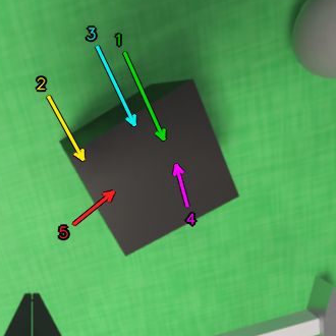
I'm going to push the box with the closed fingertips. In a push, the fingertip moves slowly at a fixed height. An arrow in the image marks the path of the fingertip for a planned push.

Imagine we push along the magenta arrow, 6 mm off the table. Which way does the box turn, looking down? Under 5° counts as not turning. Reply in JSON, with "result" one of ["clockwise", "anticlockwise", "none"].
{"result": "anticlockwise"}
